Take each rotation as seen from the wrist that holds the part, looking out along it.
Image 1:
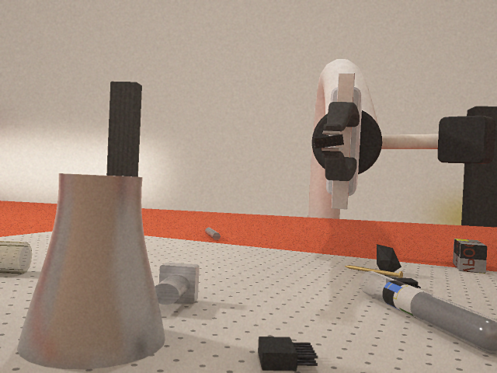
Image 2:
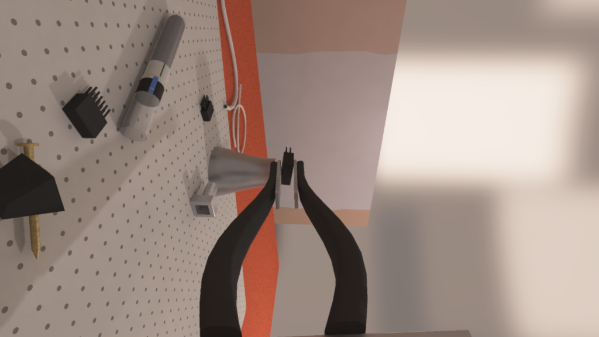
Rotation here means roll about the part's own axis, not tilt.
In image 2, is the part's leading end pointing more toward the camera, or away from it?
Away
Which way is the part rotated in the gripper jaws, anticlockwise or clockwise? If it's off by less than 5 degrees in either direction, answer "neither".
Clockwise
